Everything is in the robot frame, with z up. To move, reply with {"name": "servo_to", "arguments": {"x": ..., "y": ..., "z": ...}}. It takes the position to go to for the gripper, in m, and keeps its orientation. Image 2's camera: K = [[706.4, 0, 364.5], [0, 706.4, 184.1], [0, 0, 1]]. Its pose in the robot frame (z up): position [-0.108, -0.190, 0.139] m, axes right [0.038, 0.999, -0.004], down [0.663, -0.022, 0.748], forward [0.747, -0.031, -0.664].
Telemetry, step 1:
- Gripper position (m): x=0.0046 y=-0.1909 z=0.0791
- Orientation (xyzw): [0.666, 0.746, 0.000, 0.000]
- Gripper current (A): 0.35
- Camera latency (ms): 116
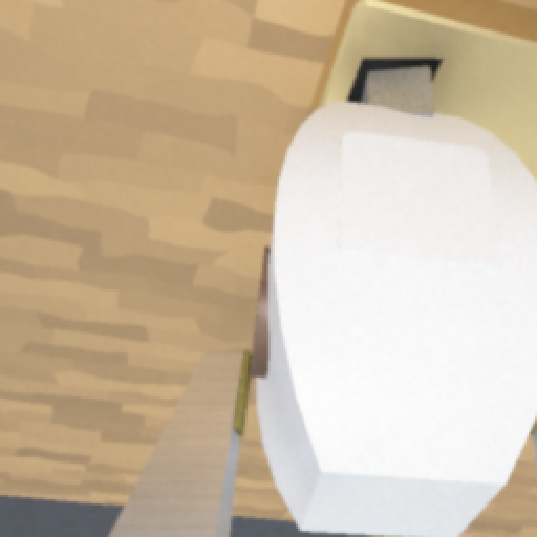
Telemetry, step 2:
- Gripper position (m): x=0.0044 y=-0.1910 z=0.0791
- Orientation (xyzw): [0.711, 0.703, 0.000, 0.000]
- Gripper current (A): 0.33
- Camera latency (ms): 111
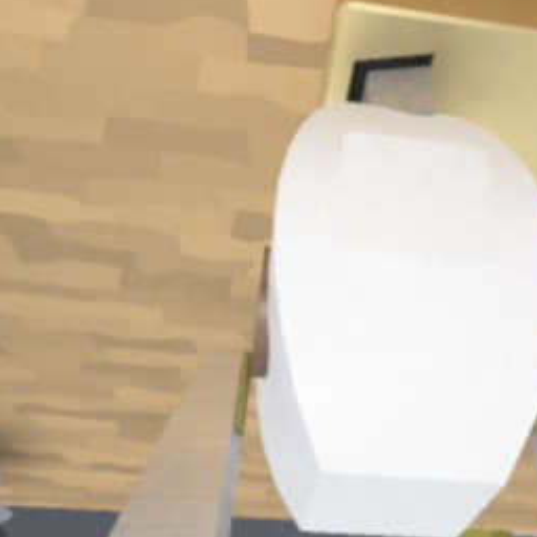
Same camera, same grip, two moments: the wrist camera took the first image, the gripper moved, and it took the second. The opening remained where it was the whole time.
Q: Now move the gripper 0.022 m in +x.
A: {"name": "servo_to", "arguments": {"x": 0.0264, "y": -0.1910, "z": 0.0791}}
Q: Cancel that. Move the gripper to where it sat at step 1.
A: {"name": "servo_to", "arguments": {"x": 0.0046, "y": -0.1909, "z": 0.0791}}
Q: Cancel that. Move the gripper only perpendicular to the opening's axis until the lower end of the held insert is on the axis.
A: {"name": "servo_to", "arguments": {"x": 0.0047, "y": -0.1924, "z": 0.0791}}
